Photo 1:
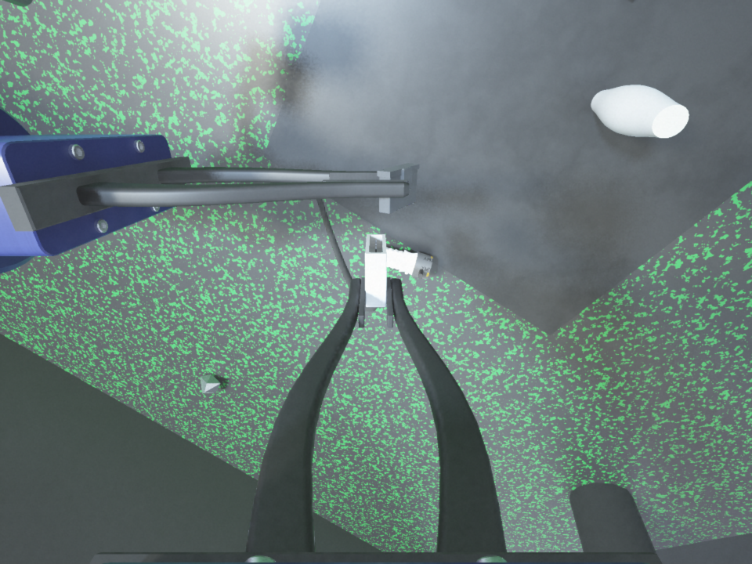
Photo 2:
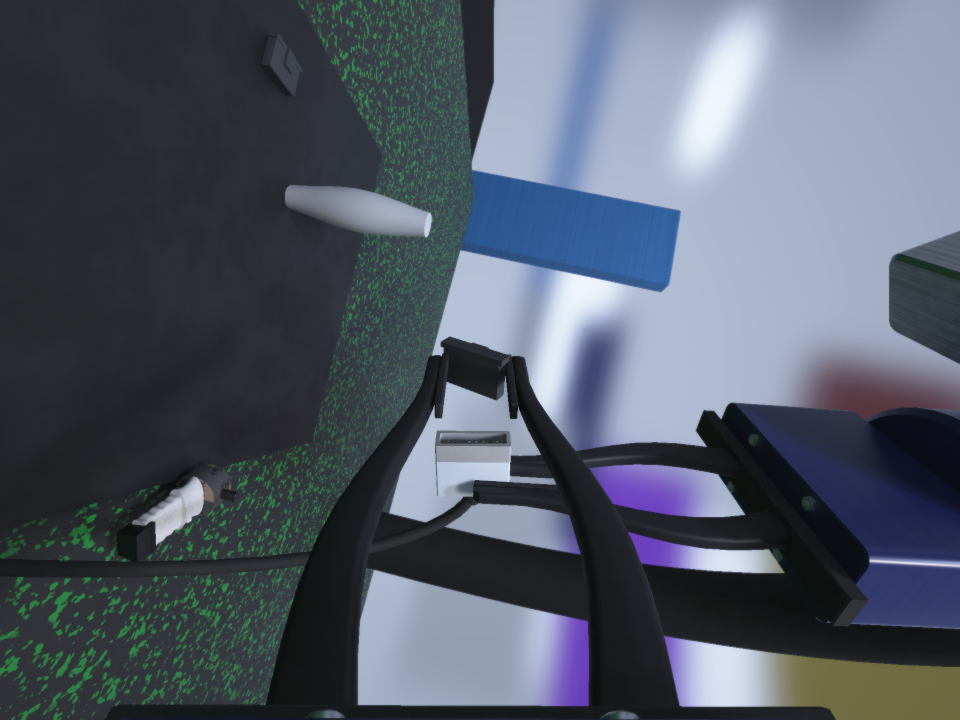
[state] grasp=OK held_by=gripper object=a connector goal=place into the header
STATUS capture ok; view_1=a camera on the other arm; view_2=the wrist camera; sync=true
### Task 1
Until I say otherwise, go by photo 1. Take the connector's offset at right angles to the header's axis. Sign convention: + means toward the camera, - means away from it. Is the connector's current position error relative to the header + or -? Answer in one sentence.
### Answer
The error is -.

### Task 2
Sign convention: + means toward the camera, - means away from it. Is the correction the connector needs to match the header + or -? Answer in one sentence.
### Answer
The correction is +.

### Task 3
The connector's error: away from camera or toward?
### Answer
Away from the camera.

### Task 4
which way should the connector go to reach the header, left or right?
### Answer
left

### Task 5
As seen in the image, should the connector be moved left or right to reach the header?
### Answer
Left

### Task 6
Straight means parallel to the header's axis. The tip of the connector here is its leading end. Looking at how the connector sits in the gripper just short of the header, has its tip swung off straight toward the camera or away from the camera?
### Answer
Its tip has swung 2° away from the camera.
